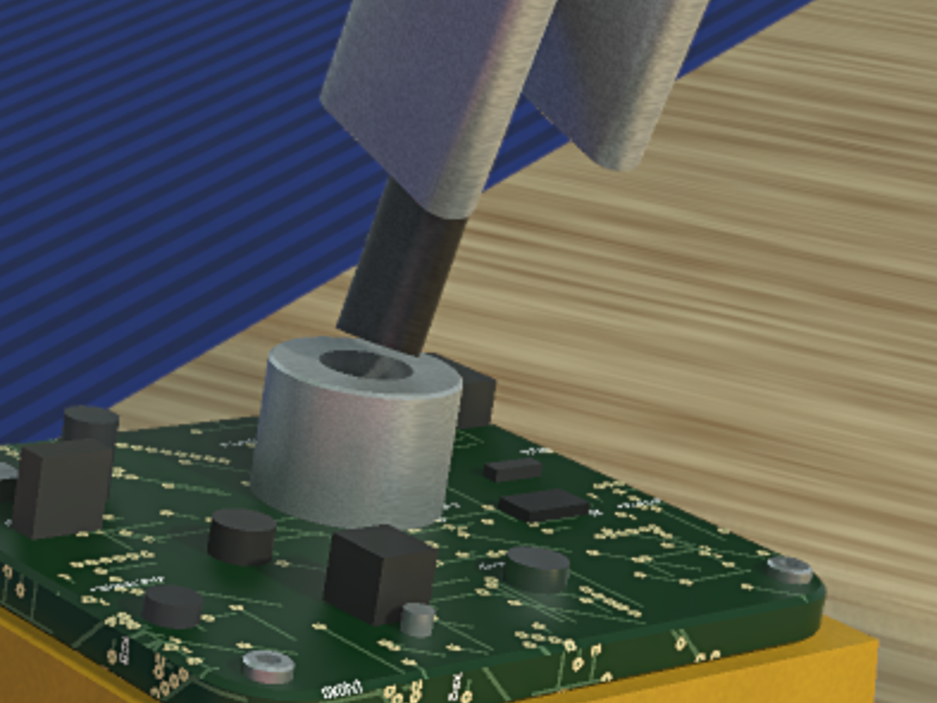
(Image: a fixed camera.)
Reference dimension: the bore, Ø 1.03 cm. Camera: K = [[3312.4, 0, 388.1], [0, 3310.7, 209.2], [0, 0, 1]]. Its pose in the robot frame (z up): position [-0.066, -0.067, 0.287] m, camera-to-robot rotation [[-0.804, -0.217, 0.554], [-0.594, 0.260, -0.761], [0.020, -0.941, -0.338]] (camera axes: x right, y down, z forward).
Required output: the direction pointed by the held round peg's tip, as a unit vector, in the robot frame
[0.07, 0.44, -0.90]
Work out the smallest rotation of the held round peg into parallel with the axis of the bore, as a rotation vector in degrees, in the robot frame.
[-16, 2, 0]
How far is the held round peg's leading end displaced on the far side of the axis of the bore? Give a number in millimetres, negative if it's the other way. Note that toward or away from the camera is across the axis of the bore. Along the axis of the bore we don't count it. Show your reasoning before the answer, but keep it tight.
Tip at (377, 342), bore at (366, 365)
Gap along the axis ≈ 2.9 mm
Pushed straight in, it lands at (373, 368)
Its miss has a component of 2.2 px to the near side
Scale that way ≈ 2.56 px/mm
Offset = 2.2 / 2.56 = 0.9 mm
So: -0.9
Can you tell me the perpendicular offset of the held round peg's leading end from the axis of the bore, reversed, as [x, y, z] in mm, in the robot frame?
[1.2, -0.3, 0.0]
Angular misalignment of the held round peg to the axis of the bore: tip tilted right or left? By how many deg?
Left, 11 degrees
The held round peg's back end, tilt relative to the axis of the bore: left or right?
Right
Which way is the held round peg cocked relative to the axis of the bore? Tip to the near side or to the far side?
Near side
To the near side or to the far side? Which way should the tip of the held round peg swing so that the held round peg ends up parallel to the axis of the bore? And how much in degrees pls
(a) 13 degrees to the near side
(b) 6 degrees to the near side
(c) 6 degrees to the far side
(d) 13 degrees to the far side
d
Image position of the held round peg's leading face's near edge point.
(379, 345)
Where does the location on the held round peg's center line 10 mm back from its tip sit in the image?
(408, 253)
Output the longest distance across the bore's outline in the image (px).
96 px
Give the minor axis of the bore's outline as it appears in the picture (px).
26 px
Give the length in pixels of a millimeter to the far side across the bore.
2.6
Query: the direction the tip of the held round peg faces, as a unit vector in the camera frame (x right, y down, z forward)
[-0.33, 0.94, 0.01]
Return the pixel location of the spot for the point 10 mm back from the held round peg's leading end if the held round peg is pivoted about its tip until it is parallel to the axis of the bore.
(391, 252)
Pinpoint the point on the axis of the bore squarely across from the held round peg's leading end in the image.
(370, 339)
